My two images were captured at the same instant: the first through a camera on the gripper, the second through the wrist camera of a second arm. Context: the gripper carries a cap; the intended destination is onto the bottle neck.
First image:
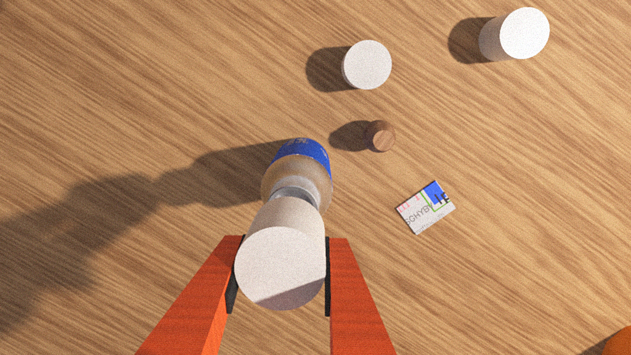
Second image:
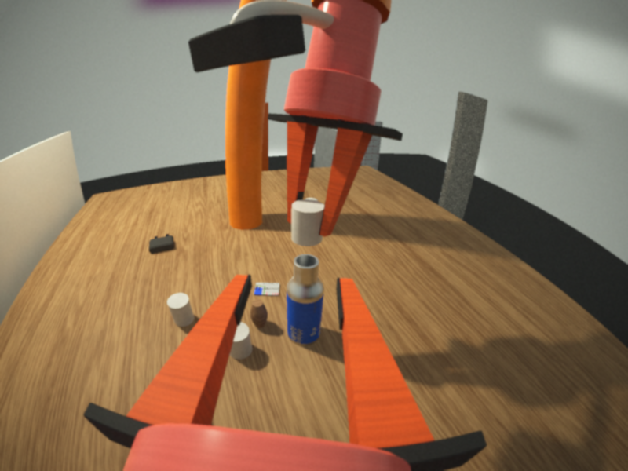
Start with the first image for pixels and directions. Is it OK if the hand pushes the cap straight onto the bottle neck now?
Yes. It's lined up and straight, so slide it straight on.
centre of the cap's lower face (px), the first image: (288, 231)
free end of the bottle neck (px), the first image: (292, 211)
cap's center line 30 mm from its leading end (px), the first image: (280, 269)
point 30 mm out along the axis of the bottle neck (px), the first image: (286, 239)
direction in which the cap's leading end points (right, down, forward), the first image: [0.01, -0.23, 0.97]
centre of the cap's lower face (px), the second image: (306, 238)
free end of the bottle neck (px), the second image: (306, 260)
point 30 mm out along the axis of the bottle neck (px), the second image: (307, 231)
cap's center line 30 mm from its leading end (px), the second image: (308, 205)
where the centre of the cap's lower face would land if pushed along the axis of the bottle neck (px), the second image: (306, 260)
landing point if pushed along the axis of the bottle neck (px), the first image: (292, 211)
